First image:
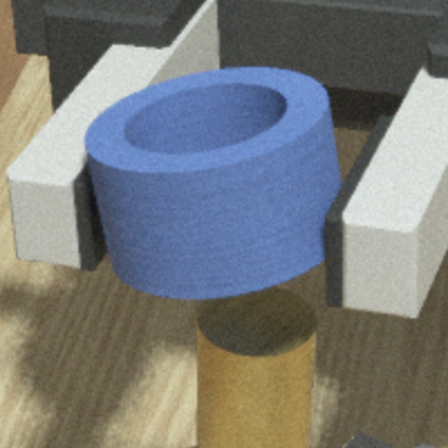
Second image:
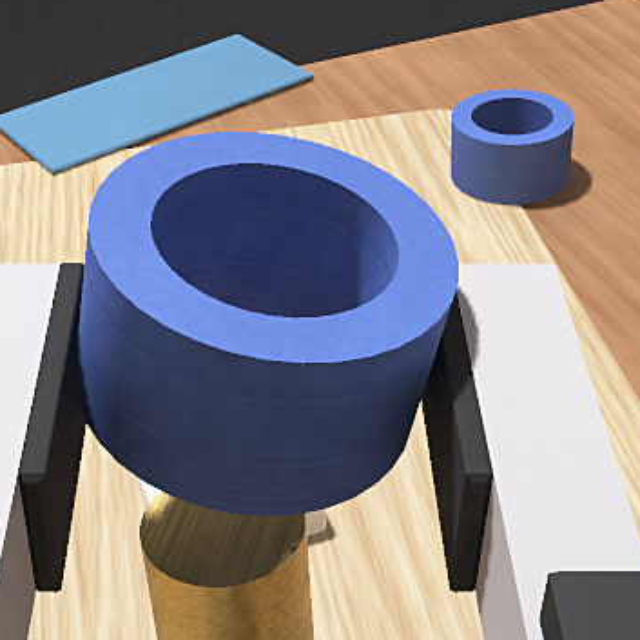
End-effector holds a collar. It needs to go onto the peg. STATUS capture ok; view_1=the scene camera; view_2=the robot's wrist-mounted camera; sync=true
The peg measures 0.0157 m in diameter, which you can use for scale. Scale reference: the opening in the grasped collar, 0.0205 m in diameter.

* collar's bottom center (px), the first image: [228, 240]
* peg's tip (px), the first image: [256, 319]
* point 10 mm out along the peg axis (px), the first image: [259, 258]
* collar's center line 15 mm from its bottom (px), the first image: [208, 133]
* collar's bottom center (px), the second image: [245, 387]
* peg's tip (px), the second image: [222, 524]
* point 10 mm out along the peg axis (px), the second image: [212, 443]
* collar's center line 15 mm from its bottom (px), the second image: [271, 256]
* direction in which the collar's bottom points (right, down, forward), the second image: [-0.15, 0.77, 0.62]
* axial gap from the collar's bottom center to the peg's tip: 14.0 mm
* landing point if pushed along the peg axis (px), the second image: [256, 500]
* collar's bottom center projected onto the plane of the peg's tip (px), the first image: [226, 327]

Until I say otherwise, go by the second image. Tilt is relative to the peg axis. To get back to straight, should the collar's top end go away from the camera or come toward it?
Away

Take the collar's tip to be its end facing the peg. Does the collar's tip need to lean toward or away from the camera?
It needs to lean toward the camera.

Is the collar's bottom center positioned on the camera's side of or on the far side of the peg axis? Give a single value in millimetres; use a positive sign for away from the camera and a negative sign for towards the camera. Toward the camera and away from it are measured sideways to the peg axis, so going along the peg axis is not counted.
2.6

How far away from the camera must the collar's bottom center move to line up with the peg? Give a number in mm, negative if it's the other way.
-2.6

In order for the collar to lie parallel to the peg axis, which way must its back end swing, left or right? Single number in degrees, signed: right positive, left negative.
-12

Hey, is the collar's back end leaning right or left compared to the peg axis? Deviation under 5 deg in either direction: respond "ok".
right

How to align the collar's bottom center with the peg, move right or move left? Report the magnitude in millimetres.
left, 3.5 mm

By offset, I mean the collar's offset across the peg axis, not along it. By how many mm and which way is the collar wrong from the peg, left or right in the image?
3.5 mm right

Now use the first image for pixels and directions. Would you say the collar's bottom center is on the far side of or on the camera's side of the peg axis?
camera's side

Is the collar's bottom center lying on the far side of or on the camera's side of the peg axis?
camera's side

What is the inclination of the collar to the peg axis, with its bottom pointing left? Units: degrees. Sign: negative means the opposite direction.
-11
